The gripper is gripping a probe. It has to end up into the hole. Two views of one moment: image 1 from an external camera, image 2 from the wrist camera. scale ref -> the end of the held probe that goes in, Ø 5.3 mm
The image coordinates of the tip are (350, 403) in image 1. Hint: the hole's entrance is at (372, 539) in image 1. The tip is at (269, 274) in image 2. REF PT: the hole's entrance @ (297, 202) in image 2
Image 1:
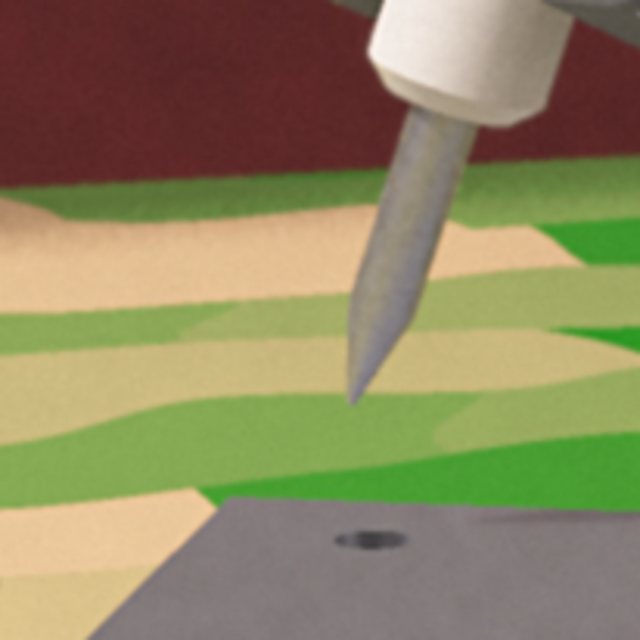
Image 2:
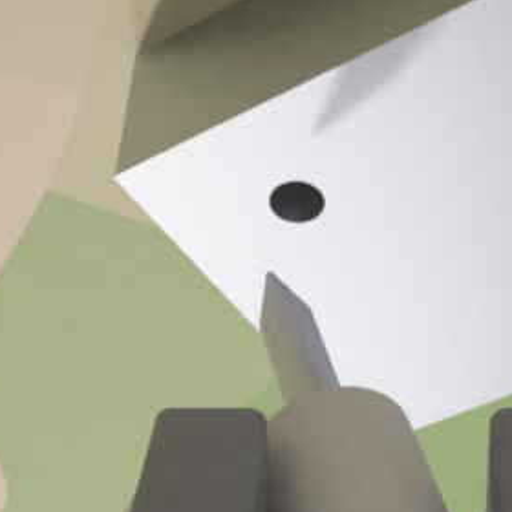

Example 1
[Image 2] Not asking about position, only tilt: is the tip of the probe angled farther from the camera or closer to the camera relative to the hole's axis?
Farther
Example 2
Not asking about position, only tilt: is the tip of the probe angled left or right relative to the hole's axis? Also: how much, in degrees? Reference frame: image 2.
Left, 14 degrees
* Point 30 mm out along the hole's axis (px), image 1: (375, 157)
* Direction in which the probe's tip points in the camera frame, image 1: [-0.32, 0.94, 0.12]
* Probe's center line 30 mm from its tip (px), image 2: (341, 475)
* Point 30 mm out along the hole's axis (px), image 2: (285, 426)
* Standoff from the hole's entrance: 10.5 mm
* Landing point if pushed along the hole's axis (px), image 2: (274, 202)
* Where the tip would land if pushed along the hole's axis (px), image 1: (349, 535)
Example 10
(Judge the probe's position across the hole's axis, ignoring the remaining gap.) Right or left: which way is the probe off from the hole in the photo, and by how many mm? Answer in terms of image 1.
Left, 1.8 mm
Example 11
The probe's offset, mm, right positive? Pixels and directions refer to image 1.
-1.8 mm
